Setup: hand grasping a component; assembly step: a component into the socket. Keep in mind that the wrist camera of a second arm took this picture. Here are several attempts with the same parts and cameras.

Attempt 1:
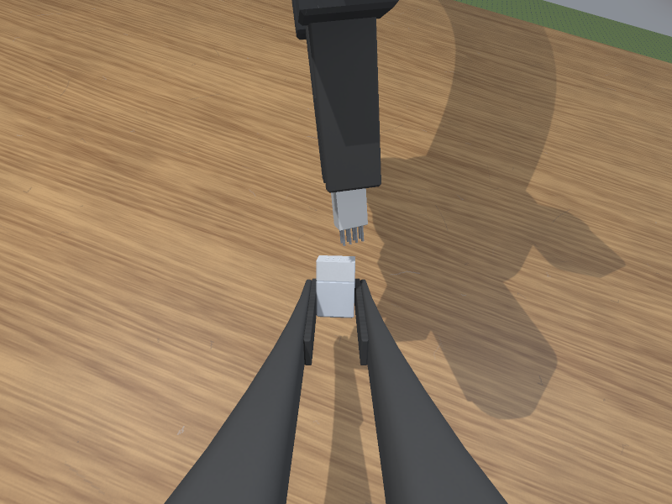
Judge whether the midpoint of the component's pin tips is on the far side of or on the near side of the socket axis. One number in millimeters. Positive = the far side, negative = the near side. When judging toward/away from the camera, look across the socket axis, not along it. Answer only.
-6.8

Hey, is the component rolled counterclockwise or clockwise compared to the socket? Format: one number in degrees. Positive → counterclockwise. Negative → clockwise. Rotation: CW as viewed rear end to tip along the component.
22

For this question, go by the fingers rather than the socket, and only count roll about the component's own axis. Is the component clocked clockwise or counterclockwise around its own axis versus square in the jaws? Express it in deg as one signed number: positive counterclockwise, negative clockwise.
12

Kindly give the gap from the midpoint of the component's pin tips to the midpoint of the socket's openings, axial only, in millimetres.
8.6 mm

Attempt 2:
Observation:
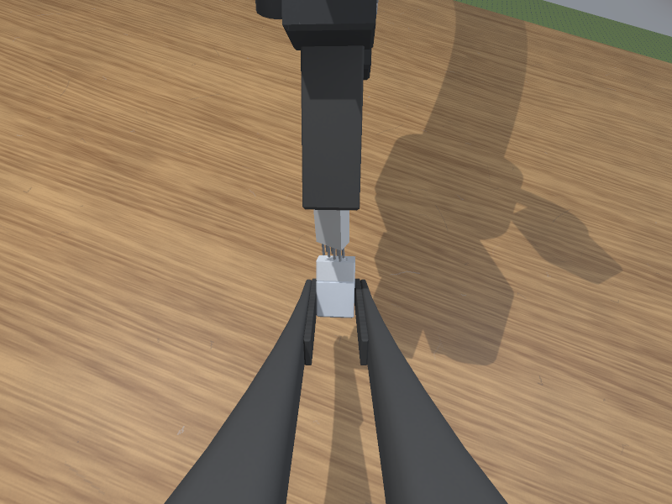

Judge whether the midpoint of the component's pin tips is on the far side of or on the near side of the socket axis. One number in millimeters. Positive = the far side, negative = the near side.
-4.4

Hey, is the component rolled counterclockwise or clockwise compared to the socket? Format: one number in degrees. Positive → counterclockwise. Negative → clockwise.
-28

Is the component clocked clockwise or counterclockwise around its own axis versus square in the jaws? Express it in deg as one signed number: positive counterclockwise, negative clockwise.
-28

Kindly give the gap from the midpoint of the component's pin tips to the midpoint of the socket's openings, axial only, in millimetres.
2.3 mm

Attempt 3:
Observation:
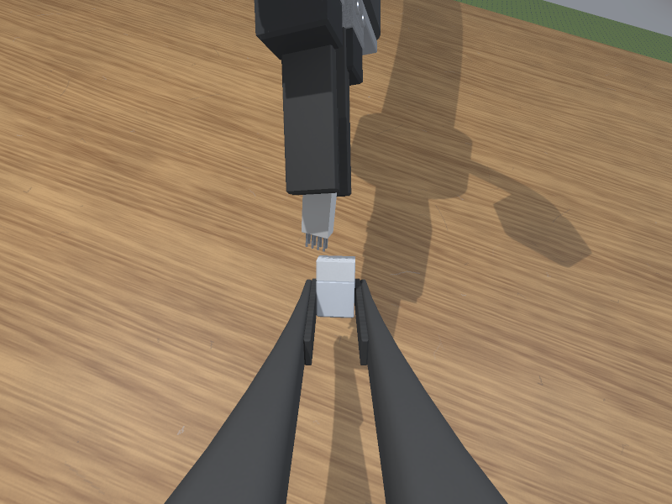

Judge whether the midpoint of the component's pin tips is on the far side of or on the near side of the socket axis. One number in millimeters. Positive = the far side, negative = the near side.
0.8

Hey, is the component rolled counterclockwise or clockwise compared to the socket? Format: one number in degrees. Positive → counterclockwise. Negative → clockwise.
-15

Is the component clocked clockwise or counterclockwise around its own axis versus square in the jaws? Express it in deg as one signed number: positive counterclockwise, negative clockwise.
2

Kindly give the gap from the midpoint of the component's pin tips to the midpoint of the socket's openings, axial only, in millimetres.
4.7 mm

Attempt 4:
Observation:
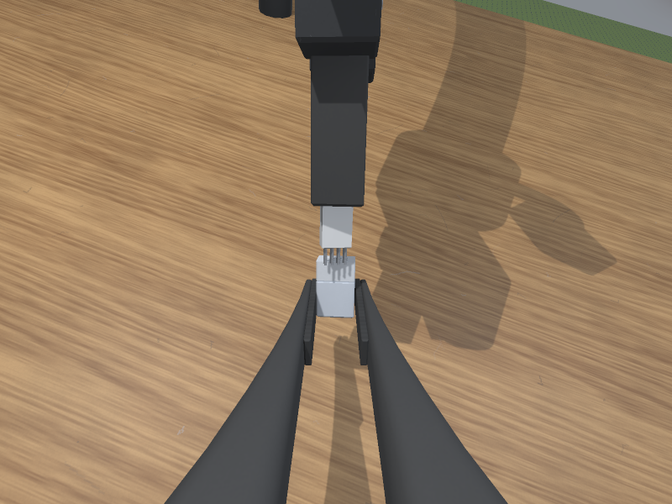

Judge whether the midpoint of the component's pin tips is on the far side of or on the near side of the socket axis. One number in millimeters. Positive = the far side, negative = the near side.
-8.7

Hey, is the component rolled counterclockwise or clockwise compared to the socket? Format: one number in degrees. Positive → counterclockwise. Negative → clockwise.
15

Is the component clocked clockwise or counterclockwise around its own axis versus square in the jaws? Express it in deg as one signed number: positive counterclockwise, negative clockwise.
15

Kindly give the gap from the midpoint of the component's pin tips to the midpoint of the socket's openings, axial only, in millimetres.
0.2 mm

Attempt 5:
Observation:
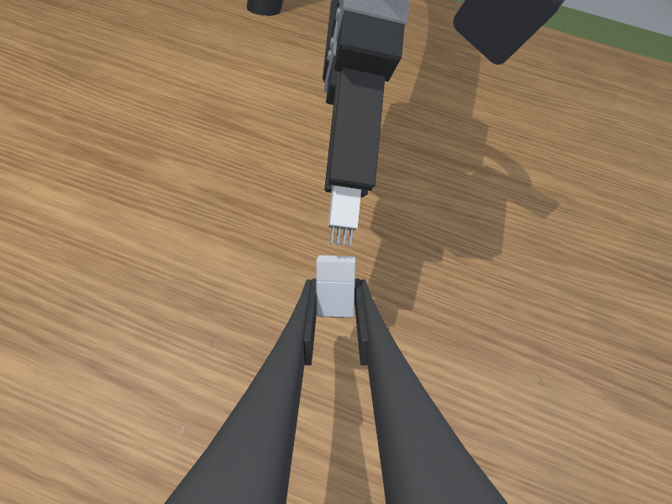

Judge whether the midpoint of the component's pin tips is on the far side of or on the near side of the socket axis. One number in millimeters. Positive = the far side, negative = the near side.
-2.0

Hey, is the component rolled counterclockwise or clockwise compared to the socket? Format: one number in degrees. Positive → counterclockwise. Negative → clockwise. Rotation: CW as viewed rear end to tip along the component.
12

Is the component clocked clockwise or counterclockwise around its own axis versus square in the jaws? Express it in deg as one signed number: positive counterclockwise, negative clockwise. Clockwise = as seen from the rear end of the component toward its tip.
0

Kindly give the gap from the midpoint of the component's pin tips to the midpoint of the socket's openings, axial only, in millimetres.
6.3 mm

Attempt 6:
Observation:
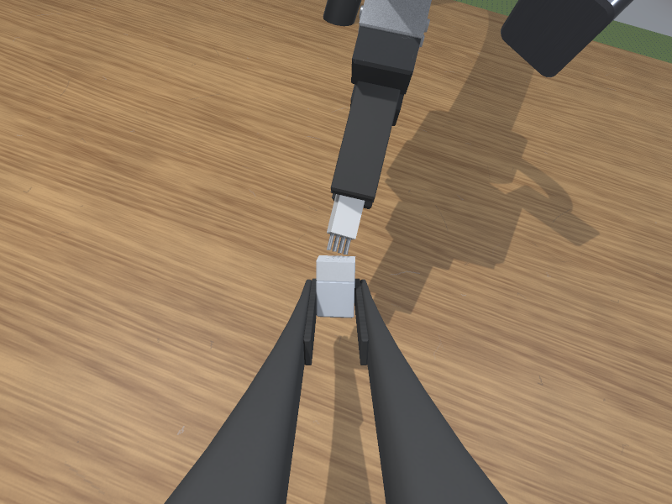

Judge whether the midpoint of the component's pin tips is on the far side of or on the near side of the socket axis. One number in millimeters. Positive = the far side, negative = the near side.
2.6

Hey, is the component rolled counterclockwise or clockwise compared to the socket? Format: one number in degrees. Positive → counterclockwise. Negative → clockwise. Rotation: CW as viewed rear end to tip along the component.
21

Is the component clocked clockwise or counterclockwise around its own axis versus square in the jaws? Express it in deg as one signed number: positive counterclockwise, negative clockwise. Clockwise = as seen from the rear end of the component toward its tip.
21

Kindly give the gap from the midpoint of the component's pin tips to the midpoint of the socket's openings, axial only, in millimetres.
2.2 mm

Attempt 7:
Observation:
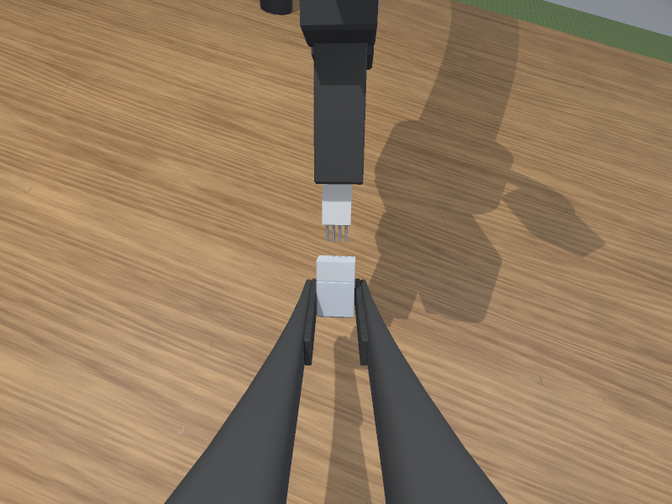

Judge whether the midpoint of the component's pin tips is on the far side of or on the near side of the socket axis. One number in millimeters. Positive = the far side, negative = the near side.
0.0

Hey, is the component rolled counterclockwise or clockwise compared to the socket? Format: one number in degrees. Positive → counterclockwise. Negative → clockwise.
0

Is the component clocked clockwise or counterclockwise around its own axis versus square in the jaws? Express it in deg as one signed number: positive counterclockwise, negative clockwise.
0

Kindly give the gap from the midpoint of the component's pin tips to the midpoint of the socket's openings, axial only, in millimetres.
7.4 mm

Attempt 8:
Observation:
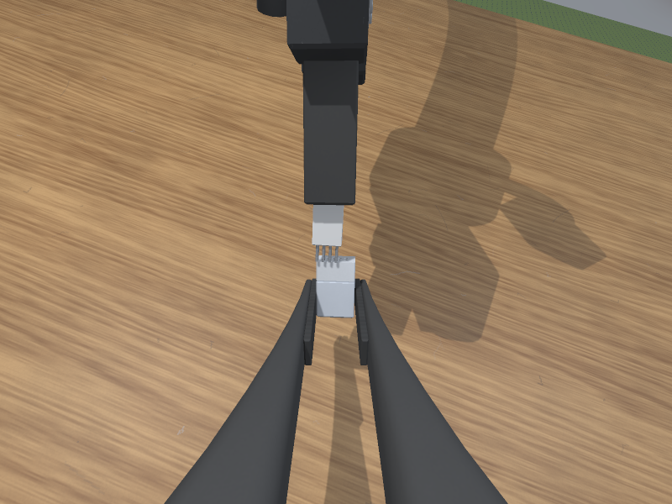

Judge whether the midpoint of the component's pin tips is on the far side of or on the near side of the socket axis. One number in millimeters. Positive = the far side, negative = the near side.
-5.1

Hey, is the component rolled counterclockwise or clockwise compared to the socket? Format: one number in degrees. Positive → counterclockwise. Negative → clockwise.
0

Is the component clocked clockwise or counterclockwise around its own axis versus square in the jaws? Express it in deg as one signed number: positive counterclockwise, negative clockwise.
0

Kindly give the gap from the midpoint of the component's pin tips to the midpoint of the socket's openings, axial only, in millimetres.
0.3 mm
